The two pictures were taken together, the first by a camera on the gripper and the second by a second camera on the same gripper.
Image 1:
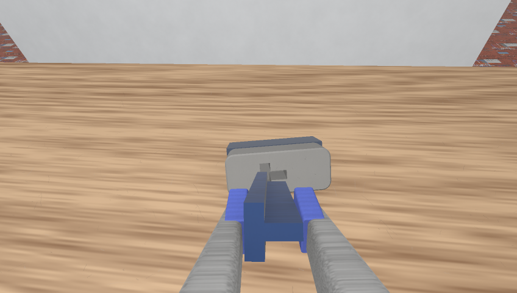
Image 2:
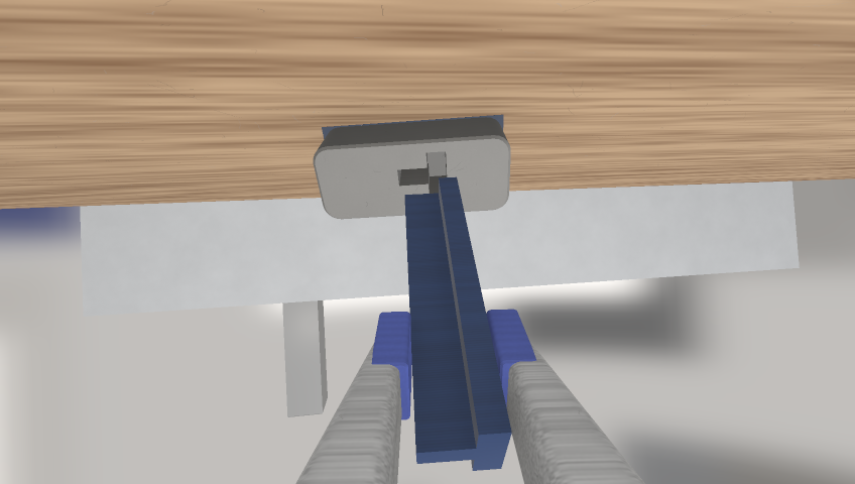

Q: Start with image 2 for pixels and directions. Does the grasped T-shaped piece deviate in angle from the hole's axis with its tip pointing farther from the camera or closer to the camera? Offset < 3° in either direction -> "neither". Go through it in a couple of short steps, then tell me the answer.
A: If it were straight, the grasped T-shaped piece would be seen about 27° from end-on
It's seen about 37° from end-on
Its back end leans 37 - 27 = 10° farther from the camera, so its tip points closer to the camera
Answer: closer

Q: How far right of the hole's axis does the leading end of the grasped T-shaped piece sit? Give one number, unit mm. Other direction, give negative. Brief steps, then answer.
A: Tip at [430, 199], hole at [422, 176]
Gap along the axis ≈ 23.2 mm
Pushed straight in, it lands at [430, 175]
Its miss has a component of 8.0 px right
Scale that way ≈ 2.31 px/mm
Offset = 8.0 / 2.31 = 3.5 mm
Answer: 3.5

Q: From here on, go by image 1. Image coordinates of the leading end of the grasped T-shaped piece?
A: [271, 185]

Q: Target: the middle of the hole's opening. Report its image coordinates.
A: [273, 175]

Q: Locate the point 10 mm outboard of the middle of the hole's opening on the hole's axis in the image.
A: [274, 179]

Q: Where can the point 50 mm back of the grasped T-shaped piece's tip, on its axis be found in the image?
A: [272, 201]

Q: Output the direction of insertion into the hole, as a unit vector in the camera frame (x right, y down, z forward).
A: [-0.03, -0.17, 0.98]

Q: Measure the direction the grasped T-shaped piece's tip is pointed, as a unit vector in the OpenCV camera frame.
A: [0.05, -0.01, 1.00]

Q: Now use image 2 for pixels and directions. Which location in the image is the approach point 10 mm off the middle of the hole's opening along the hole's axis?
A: [422, 186]

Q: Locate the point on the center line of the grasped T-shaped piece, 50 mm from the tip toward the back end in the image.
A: [442, 300]

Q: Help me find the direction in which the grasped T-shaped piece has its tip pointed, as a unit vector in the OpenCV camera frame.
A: [-0.07, -0.67, 0.74]

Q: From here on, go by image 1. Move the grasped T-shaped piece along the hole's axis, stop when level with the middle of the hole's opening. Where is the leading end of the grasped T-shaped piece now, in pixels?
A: [269, 176]
